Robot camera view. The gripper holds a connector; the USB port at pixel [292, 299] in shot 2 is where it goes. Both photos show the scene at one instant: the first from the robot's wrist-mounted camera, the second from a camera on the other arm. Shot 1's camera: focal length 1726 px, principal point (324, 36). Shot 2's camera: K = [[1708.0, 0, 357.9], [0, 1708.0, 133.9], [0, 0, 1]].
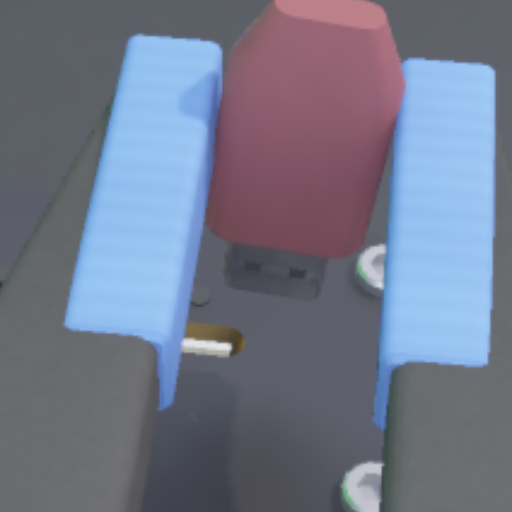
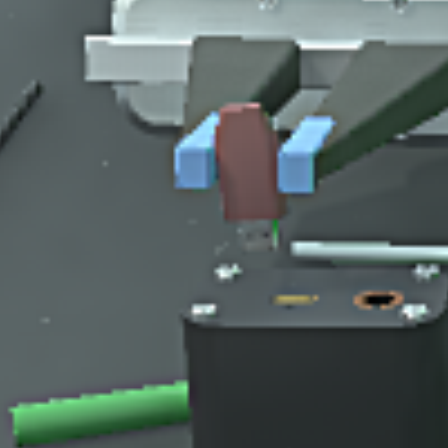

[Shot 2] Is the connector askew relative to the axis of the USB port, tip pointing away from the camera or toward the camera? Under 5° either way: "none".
none

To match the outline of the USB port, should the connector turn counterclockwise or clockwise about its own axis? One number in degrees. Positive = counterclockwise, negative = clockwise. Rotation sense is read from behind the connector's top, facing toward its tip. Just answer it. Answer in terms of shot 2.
1

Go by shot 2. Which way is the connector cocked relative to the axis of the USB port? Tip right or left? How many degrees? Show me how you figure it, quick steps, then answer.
Tip at (261, 249)
30 mm back along its center line: (240, 107)
If it were straight, that would be at (251, 106)
The difference has a component of 10.9 px left
At about 5.04 px/mm, that's 10.9 / 5.04 = 2.2 mm
Its top leans asin(2.2 / 30) = 4° that way, so its tip points right
So: 4° right

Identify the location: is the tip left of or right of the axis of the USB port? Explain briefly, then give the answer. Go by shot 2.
Tip at (261, 249), USB port at (292, 299)
Gap along the axis ≈ 10.2 mm
Pushed straight in, it lands at (264, 296)
Its miss has a component of 28.2 px left
Scale that way ≈ 4.9 px/mm
Offset = 28.2 / 4.9 = 5.8 mm
So: left

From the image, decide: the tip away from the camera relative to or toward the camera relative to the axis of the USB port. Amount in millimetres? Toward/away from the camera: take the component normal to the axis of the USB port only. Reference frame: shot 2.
2.8 mm away

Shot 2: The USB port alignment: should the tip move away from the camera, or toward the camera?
toward
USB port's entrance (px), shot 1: (192, 337)
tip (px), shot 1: (270, 284)
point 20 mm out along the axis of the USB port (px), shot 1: (203, 182)
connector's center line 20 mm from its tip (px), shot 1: (308, 111)
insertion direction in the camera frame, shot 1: [-0.09, 0.73, 0.68]
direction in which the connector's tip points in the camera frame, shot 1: [-0.16, 0.74, 0.65]
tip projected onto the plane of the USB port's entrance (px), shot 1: (262, 360)

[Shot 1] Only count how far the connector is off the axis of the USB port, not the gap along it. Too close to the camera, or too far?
Too close.

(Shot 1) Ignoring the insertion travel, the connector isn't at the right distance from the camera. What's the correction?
Move it farther from the camera.
